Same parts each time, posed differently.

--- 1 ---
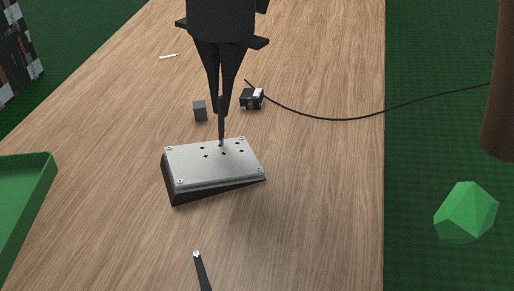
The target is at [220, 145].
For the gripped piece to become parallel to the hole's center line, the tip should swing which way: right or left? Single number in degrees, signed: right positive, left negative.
-1

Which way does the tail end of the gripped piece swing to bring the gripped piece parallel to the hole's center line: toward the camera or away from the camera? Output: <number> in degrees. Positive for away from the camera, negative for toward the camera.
-3

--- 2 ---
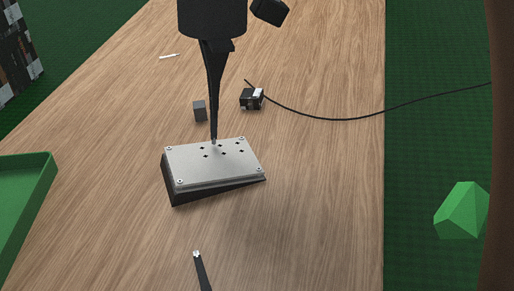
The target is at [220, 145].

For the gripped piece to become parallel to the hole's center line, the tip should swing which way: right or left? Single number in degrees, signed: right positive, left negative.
+1

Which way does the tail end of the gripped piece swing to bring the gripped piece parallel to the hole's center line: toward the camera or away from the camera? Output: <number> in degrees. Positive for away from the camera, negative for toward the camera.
+2

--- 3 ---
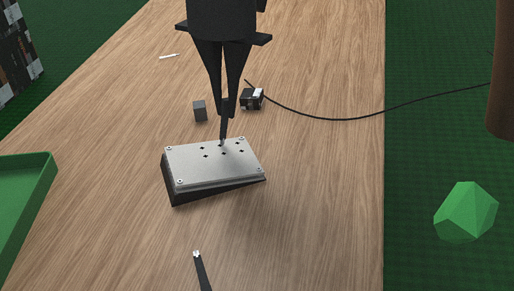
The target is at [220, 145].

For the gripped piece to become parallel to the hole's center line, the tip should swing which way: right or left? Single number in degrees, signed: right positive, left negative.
+5

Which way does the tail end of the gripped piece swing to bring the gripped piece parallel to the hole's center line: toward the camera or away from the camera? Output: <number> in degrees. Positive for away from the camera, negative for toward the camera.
+2

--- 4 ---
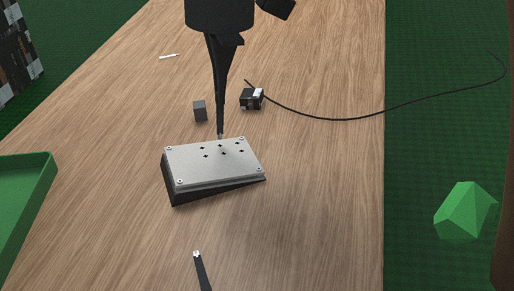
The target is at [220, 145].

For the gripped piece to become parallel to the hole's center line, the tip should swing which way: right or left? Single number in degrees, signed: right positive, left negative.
0

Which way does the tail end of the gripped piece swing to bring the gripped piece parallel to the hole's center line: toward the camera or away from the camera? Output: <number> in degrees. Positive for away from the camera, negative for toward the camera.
0

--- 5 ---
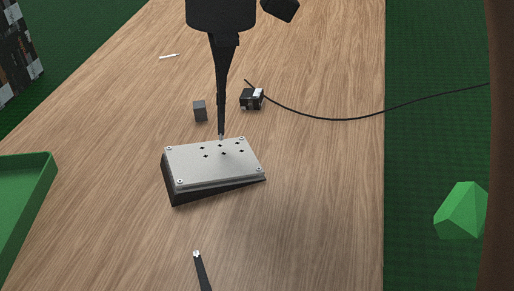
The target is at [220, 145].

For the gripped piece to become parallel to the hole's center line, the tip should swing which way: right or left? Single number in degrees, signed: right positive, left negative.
0

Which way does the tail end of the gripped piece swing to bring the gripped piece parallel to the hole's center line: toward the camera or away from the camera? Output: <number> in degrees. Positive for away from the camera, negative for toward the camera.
0

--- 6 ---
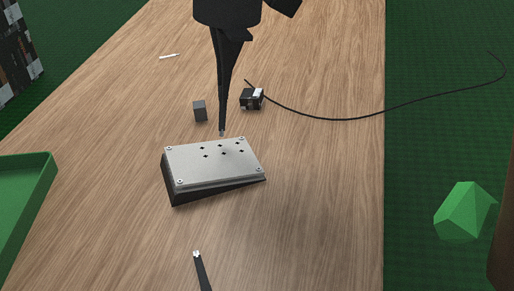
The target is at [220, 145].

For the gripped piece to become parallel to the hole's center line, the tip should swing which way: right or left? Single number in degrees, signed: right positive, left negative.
+3

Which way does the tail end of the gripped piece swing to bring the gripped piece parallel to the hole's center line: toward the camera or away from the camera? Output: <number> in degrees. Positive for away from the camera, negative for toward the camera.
-8

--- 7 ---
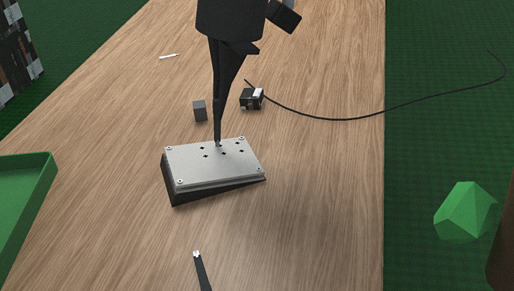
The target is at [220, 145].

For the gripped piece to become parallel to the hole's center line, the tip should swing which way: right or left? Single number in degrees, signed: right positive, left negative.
0

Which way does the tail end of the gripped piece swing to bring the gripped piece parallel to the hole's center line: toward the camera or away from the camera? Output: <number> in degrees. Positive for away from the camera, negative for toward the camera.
0
